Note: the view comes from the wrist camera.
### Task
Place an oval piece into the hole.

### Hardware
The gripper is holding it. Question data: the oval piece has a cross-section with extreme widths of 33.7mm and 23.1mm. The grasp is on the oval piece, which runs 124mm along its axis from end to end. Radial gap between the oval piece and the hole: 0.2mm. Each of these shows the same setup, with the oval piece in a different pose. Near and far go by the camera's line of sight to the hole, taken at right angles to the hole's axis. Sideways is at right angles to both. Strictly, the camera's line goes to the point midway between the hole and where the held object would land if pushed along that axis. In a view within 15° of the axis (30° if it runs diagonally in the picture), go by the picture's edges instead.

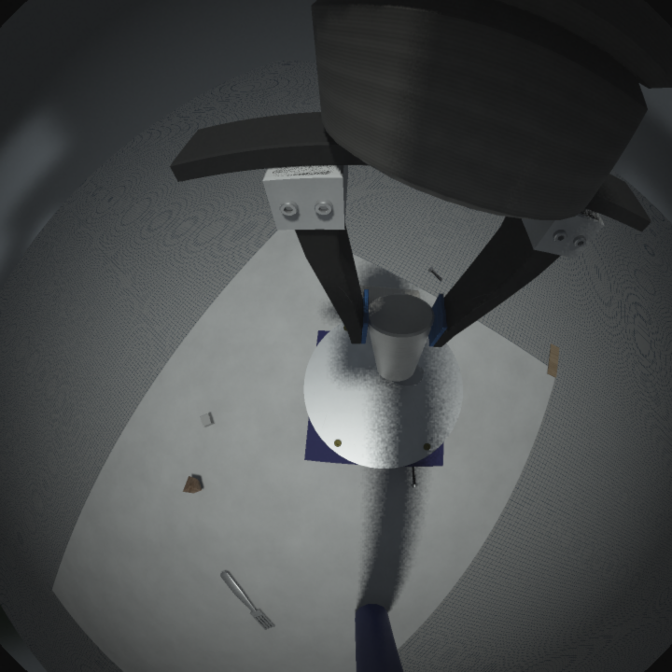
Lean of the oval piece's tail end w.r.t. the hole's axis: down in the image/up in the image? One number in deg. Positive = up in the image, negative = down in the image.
-3

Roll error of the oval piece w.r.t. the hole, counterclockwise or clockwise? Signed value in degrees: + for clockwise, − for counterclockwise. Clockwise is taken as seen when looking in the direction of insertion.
+3

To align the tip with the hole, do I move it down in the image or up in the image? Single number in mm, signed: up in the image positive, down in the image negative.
-1.3

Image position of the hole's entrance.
(406, 373)

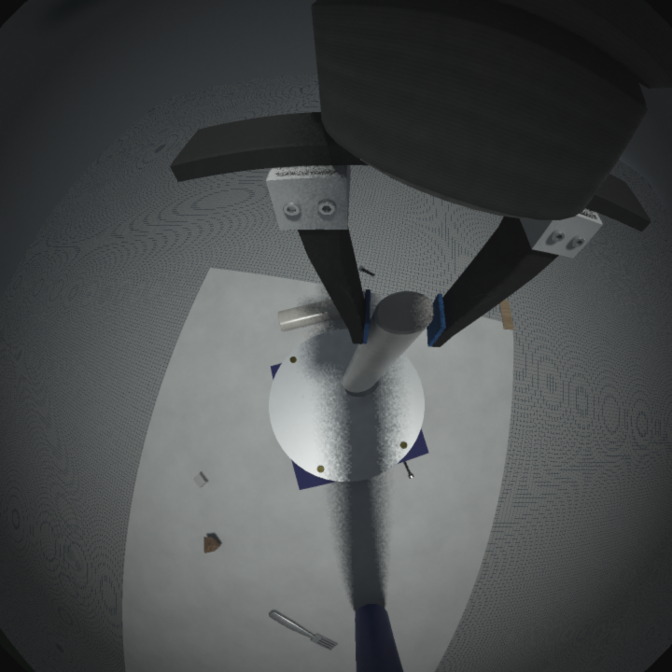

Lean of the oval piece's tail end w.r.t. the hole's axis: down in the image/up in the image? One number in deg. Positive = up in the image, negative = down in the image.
+2

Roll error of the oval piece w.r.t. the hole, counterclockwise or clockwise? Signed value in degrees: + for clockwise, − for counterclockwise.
-7

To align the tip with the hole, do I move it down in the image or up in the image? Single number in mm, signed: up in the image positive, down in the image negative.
+0.7

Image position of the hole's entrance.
(361, 384)

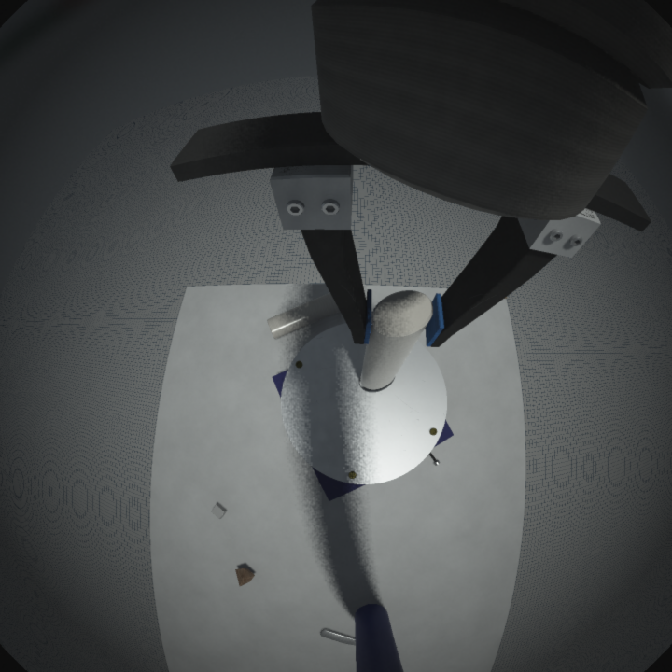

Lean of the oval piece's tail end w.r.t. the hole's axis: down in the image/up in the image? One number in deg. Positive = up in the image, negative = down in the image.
0

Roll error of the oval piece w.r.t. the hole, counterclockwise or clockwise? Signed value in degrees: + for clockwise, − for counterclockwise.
0

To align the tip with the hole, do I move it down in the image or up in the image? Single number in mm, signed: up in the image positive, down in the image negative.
0.0

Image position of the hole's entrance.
(377, 377)

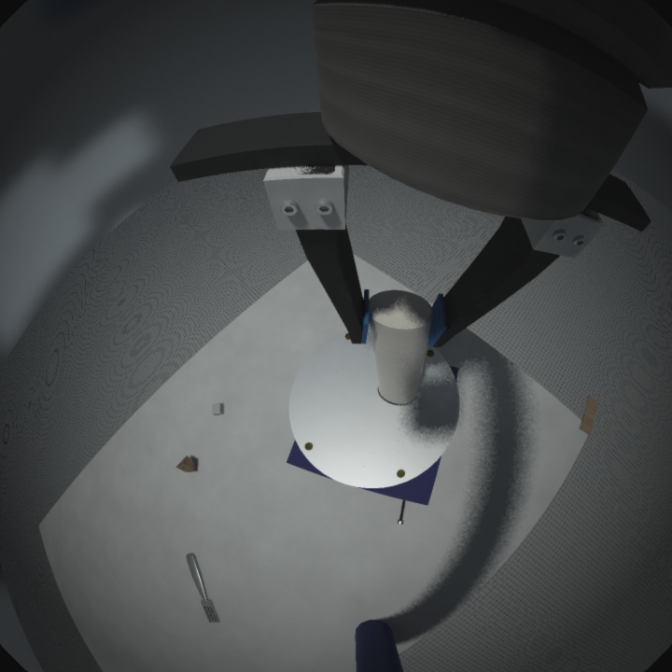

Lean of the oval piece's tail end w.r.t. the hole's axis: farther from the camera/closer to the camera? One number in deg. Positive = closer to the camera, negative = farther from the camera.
0

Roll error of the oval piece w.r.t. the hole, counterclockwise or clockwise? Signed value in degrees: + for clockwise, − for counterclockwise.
0

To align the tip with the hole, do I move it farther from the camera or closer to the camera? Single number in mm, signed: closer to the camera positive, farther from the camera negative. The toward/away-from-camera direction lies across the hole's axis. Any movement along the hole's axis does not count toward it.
0.0

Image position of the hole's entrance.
(397, 391)

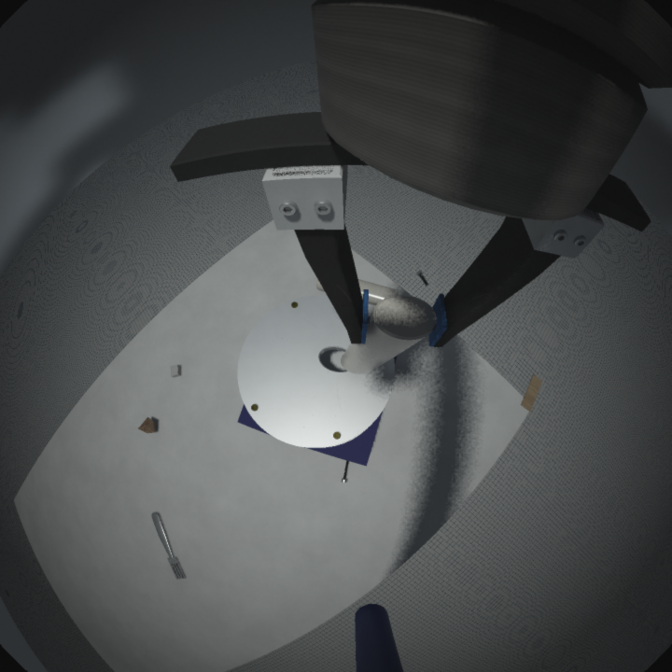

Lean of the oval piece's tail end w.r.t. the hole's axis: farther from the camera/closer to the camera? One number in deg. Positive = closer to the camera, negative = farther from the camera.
+7

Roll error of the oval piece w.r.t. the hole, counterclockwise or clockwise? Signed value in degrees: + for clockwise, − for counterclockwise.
-18

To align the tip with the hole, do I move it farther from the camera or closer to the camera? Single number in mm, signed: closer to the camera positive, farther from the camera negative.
-6.8

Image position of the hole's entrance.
(336, 359)

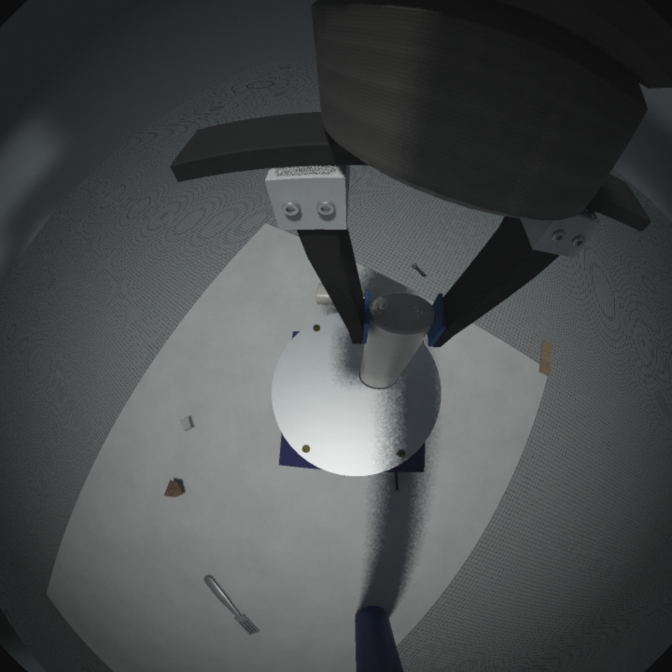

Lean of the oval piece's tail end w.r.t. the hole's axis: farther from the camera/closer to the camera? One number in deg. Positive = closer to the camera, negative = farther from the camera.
0

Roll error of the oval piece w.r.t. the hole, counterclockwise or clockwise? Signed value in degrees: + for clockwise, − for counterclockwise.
0

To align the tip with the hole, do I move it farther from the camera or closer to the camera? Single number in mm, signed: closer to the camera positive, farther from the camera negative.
0.0

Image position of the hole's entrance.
(378, 375)

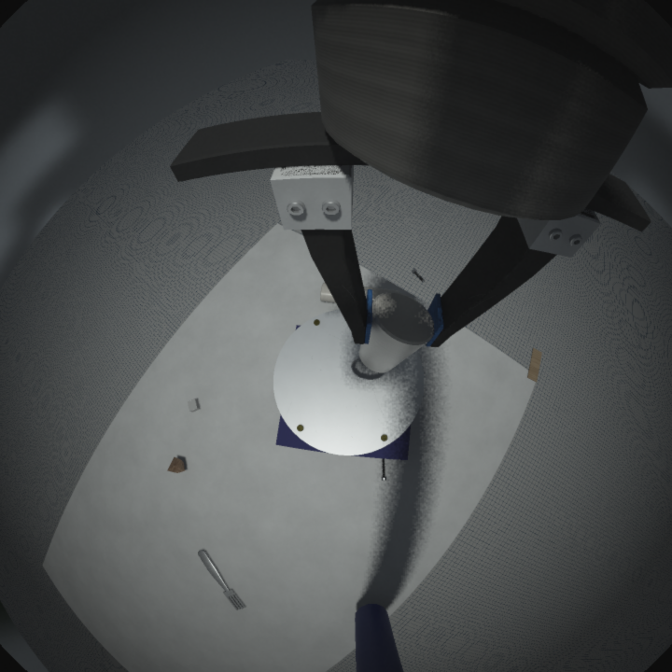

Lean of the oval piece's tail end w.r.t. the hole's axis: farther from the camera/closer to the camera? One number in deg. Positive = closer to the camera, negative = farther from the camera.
+8

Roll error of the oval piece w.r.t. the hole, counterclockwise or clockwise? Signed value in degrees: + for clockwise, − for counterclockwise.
+28

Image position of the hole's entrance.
(368, 367)

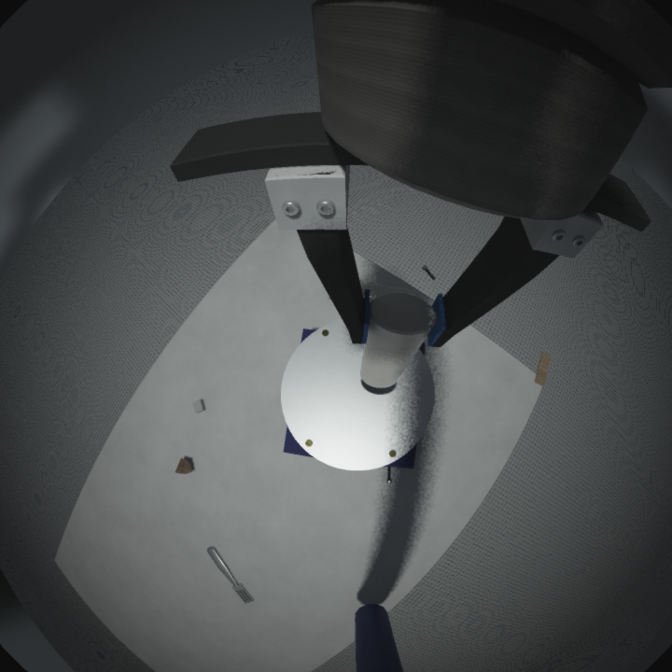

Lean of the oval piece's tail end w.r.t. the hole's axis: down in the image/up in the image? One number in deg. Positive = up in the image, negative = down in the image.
+5

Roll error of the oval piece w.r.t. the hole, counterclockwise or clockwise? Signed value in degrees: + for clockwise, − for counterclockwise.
+2

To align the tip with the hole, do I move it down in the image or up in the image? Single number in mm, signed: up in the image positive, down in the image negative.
-2.1

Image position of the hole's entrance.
(379, 381)
